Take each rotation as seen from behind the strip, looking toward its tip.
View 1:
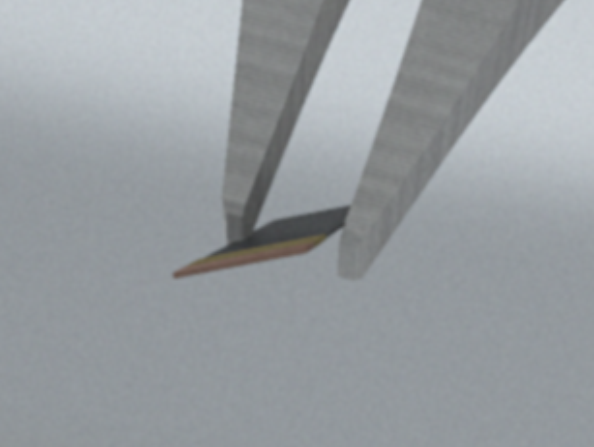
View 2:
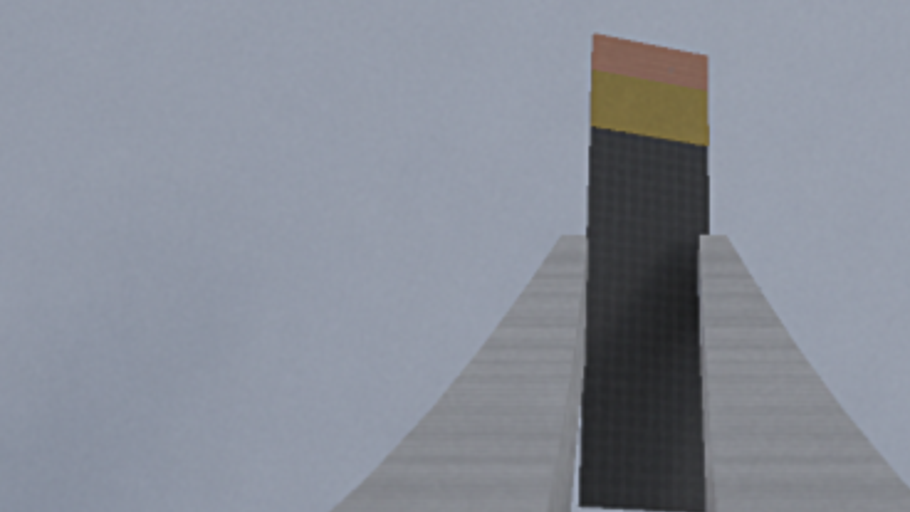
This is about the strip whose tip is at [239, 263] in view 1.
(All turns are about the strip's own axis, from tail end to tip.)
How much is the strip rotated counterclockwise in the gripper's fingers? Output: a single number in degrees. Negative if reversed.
-26.1
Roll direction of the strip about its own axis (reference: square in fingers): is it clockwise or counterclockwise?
clockwise
